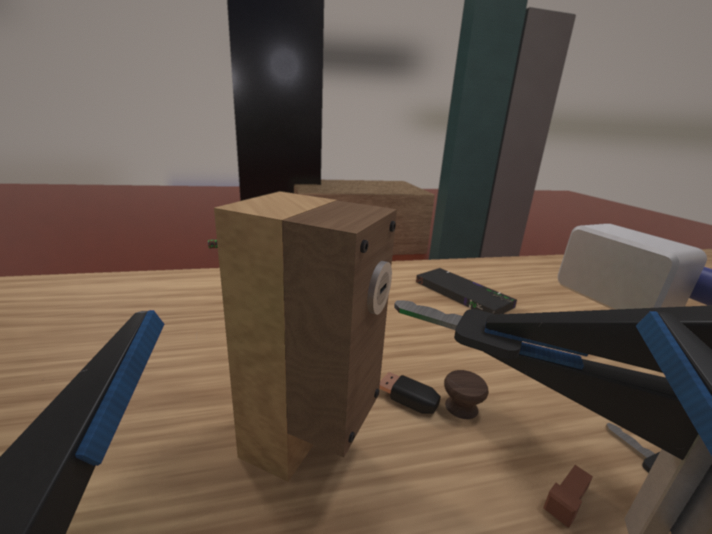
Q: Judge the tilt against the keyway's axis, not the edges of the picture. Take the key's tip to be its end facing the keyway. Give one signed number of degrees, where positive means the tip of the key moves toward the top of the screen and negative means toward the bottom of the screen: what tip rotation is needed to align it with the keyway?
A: -3

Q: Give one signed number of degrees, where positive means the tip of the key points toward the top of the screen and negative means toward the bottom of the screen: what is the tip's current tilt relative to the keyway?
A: 3

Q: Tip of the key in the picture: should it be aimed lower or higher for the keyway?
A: lower

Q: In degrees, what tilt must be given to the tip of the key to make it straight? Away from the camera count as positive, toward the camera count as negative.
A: -5°

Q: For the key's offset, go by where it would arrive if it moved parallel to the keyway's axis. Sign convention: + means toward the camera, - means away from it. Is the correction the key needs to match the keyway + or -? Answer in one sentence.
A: The correction is -.

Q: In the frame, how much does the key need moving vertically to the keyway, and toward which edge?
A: 4.4 mm, toward the top edge
